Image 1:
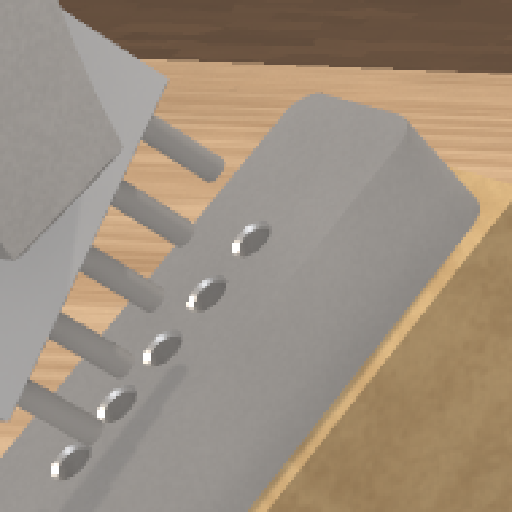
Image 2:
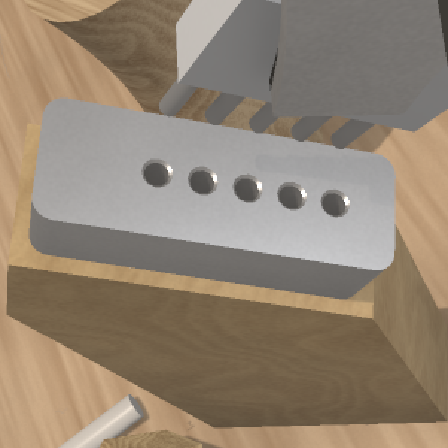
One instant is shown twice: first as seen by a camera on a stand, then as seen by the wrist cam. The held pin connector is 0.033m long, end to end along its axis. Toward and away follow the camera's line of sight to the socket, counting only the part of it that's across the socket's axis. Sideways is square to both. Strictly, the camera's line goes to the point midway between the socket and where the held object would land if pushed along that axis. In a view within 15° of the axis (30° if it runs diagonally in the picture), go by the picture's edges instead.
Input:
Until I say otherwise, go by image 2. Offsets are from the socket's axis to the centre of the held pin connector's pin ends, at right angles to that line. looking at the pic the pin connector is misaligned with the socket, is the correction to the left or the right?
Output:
to the right
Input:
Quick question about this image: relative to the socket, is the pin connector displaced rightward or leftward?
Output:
It's displaced leftward.
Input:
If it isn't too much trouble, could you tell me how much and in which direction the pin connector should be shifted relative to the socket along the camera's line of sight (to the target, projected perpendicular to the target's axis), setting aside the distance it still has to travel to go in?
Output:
5.4 mm toward the camera
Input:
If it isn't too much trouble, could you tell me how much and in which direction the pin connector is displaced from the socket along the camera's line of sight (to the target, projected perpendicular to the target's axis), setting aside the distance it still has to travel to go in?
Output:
5.4 mm away from the camera
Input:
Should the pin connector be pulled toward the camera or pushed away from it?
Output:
pulled
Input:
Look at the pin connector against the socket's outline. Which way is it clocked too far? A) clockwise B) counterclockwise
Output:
B
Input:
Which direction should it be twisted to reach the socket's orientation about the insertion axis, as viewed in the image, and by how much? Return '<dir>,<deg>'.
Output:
clockwise,7
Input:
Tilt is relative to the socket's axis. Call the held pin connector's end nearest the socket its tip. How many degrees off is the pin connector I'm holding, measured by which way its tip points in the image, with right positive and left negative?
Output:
-11°
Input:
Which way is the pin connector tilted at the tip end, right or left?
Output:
Left
